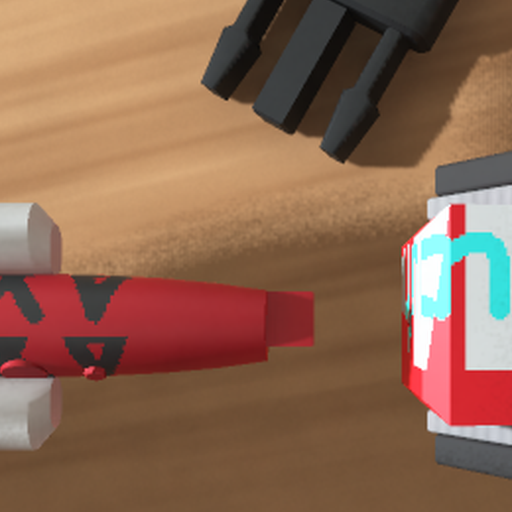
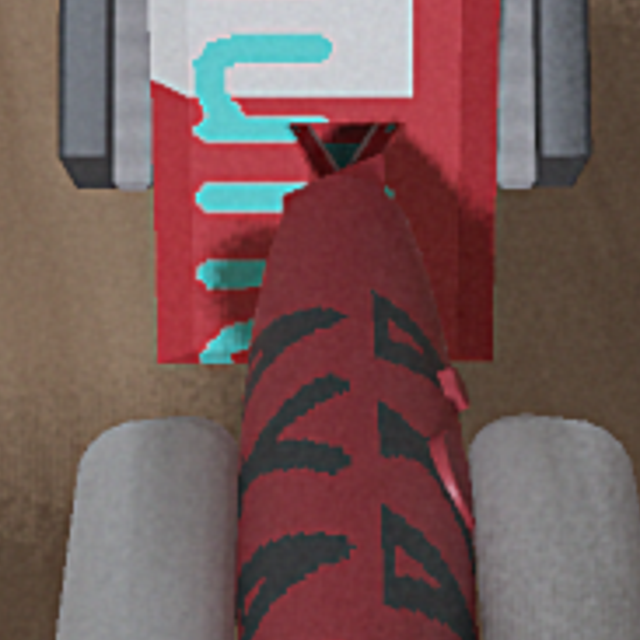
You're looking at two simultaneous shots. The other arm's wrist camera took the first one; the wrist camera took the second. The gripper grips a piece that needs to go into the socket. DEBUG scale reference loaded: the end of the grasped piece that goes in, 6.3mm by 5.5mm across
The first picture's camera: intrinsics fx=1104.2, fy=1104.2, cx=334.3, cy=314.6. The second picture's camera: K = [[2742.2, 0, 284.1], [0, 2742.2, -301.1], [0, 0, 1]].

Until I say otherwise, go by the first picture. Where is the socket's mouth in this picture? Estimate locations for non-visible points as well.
[411, 325]

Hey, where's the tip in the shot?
[314, 325]

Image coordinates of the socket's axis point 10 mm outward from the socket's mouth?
[319, 325]

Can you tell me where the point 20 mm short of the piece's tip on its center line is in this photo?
[124, 325]

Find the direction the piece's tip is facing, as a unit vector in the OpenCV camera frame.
[1.00, 0.00, 0.01]

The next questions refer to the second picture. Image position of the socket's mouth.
[343, 155]

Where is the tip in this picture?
[346, 198]

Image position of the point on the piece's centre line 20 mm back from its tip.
[351, 399]

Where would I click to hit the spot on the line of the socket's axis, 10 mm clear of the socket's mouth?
[345, 240]

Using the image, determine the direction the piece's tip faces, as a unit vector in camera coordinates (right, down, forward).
[0.01, -0.33, 0.95]

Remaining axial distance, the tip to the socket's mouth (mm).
10.5 mm

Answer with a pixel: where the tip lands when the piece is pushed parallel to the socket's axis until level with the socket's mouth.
[343, 110]

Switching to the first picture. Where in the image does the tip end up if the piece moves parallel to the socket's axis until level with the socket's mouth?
[413, 325]

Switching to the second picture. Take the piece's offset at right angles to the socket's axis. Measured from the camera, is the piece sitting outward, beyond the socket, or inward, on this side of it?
Inward

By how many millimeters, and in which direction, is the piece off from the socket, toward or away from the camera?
3.0 mm toward the camera

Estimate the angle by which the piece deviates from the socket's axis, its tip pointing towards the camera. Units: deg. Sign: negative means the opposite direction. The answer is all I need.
0

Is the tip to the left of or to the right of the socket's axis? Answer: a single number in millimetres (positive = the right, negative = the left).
0.1

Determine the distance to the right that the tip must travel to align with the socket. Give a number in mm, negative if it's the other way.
-0.1

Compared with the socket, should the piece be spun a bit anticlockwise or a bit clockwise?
clockwise
